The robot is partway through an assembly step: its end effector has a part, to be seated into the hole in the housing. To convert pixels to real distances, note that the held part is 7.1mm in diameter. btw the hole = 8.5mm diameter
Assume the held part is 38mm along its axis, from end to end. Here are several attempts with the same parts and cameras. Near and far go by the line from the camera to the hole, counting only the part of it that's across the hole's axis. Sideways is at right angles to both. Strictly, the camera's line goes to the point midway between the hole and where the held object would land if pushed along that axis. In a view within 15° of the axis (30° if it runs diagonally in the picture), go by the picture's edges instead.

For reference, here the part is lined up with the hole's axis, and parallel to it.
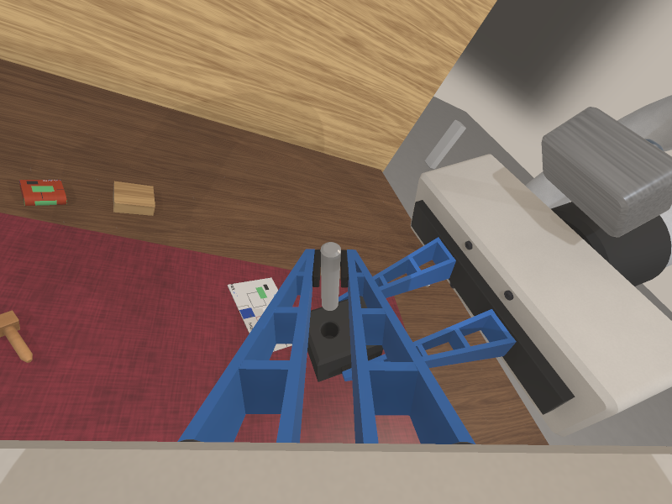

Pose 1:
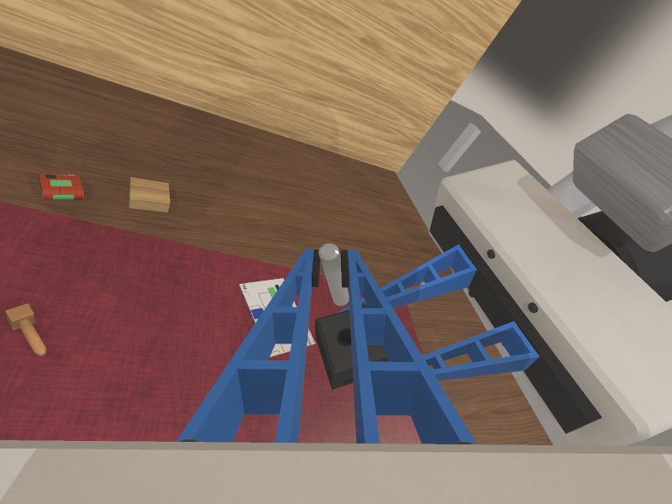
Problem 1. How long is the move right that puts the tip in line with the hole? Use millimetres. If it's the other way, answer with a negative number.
3
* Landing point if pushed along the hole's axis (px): [339, 322]
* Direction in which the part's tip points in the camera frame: [0.13, 0.56, 0.82]

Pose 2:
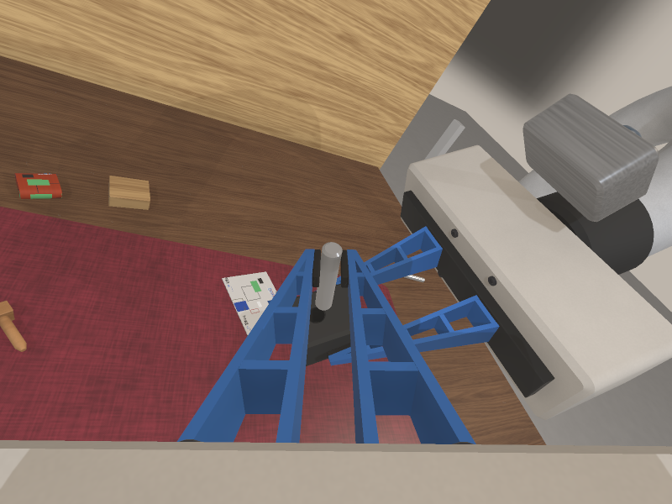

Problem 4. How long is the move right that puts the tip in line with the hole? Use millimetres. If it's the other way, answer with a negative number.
-4
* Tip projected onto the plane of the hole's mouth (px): [323, 327]
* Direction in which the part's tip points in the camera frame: [-0.11, 0.63, 0.77]

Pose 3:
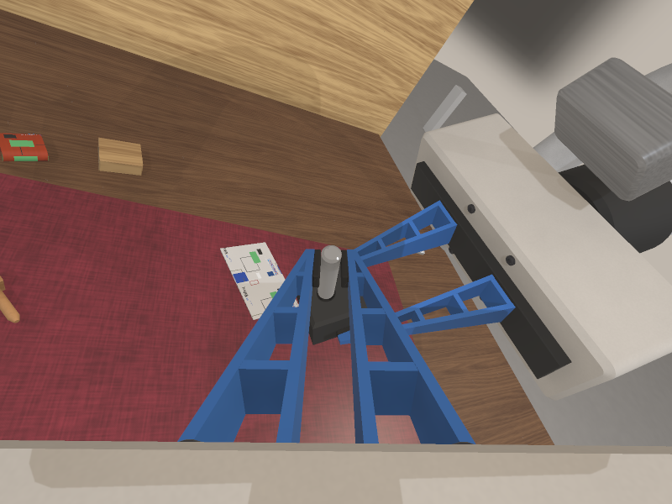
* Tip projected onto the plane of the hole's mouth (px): [325, 300]
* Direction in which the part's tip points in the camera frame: [-0.08, 0.46, 0.88]

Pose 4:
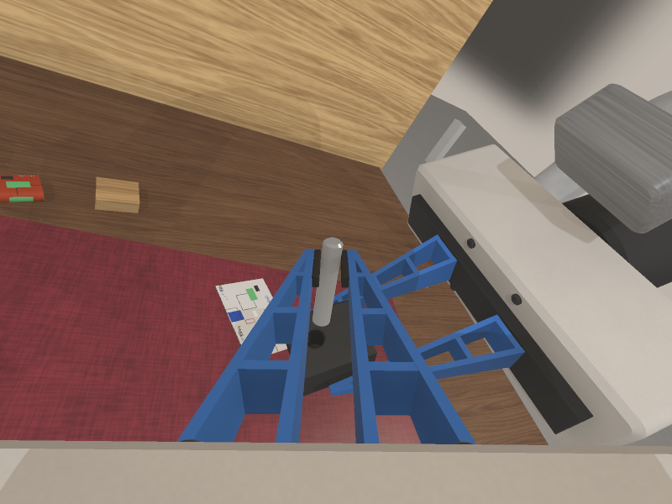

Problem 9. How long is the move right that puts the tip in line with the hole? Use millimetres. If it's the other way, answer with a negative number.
-3
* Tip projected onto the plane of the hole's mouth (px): [321, 334]
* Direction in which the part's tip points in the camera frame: [-0.14, 0.85, 0.51]

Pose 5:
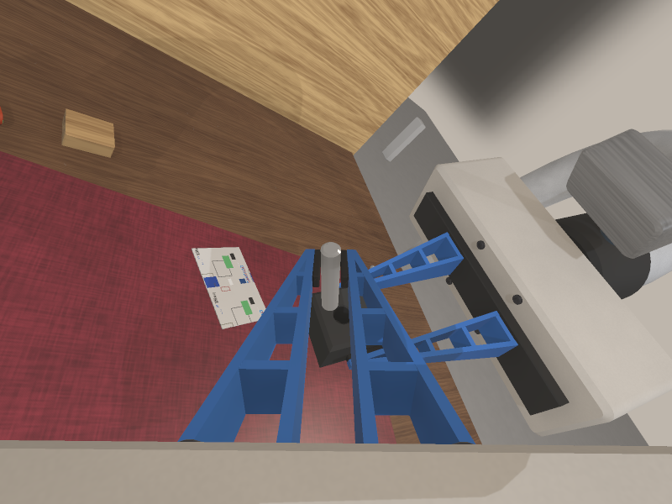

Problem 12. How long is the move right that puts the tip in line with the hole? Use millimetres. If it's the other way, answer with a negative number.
7
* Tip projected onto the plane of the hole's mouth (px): [326, 311]
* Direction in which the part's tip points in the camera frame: [-0.02, 0.64, 0.77]

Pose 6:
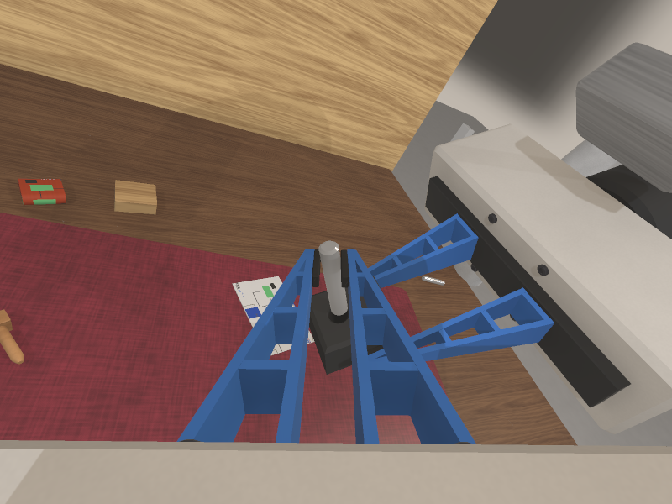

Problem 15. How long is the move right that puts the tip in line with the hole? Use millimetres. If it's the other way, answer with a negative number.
-1
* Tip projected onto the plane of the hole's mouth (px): [339, 310]
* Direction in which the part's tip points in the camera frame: [0.11, 0.70, 0.70]

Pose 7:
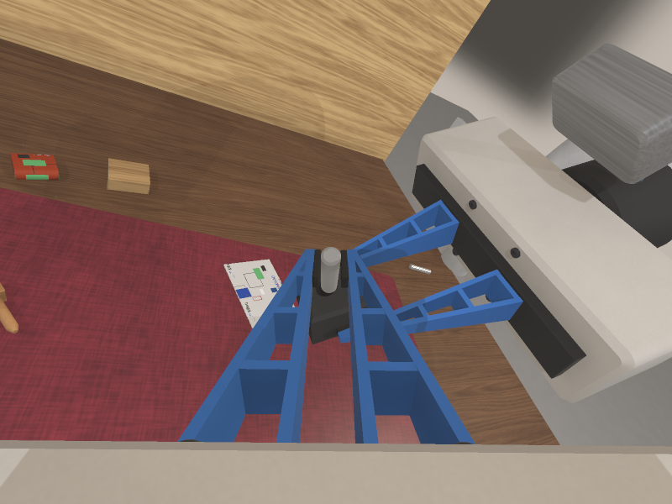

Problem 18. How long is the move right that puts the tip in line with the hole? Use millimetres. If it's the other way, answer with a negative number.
-2
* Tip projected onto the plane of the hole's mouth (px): [328, 288]
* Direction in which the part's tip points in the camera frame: [-0.04, 0.37, 0.93]
